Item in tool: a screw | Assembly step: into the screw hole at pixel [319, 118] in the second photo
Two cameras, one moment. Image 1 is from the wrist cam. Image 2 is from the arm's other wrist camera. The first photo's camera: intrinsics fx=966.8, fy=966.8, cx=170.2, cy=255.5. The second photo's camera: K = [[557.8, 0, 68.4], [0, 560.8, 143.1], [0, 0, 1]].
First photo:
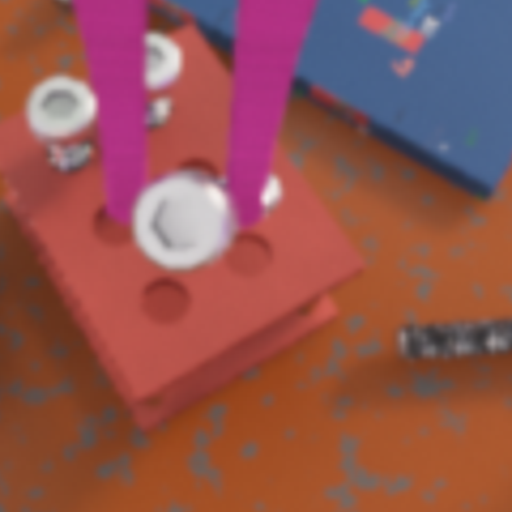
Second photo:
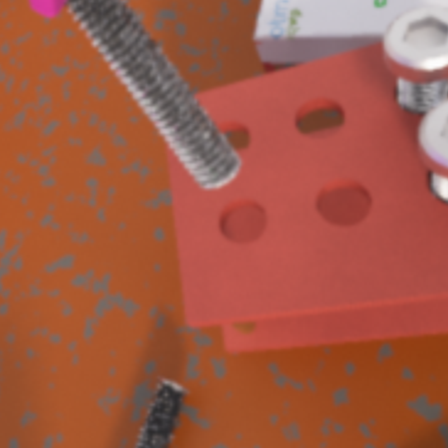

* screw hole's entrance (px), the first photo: (116, 224)
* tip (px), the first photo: (257, 193)
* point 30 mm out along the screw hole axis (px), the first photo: (107, 155)
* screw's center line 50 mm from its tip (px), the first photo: (178, 223)
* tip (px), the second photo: (220, 173)
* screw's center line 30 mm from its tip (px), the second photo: (113, 27)
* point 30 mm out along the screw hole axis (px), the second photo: (298, 29)
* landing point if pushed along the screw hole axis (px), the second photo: (251, 223)
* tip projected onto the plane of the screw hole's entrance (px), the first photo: (246, 245)

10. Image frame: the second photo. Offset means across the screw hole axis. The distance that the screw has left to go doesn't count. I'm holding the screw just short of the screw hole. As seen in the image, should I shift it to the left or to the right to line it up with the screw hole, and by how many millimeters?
To the right, 19 mm

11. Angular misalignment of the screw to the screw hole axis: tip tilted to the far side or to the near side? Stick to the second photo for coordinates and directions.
near side

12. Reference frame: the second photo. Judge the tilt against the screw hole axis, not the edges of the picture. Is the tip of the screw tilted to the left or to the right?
The tip is tilted to the right.

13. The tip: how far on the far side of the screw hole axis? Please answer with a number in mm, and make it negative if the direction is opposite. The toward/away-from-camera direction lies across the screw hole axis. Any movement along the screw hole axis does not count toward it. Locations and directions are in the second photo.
-17

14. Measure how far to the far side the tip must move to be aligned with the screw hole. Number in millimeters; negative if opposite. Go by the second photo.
17

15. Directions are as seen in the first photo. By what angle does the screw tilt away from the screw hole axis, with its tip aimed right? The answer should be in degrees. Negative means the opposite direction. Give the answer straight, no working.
15

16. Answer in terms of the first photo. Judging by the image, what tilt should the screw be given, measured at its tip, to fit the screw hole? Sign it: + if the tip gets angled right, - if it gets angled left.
-15°

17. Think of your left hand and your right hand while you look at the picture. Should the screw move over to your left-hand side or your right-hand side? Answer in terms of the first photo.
It should move over to the left-hand side.

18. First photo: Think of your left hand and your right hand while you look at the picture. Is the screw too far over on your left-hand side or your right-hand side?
It's too far over on the right-hand side.
